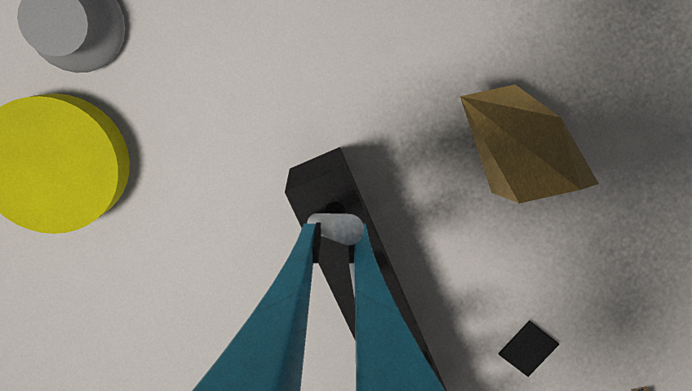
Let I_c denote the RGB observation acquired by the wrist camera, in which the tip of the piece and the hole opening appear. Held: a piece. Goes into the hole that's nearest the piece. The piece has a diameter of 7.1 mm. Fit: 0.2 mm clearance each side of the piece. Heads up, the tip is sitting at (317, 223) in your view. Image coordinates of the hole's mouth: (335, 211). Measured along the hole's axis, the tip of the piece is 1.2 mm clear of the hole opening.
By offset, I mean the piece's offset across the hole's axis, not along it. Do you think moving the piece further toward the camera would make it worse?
No

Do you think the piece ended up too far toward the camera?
No

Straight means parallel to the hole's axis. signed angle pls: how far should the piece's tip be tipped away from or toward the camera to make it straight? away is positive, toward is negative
-16°

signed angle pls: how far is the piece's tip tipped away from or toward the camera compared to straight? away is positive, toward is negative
+16°

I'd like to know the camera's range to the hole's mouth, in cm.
20.0 cm

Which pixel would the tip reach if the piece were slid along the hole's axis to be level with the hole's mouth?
(317, 222)
